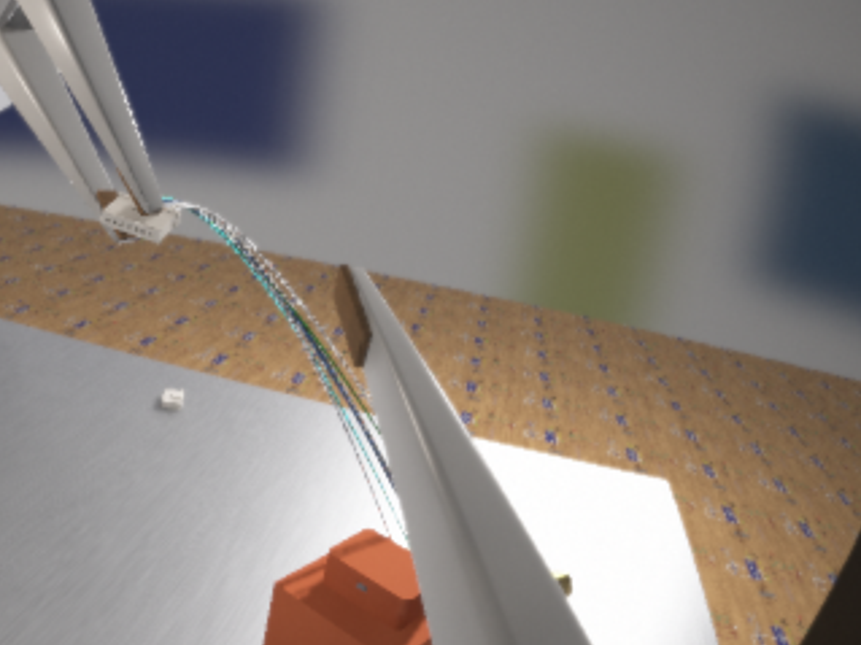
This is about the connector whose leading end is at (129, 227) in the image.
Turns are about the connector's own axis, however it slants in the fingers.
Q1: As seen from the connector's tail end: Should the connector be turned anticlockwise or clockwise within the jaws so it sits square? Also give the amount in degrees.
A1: 31 deg anticlockwise
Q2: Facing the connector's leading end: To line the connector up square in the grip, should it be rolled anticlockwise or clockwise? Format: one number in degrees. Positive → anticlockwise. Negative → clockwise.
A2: -31
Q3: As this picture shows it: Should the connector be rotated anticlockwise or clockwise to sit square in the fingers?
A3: Clockwise
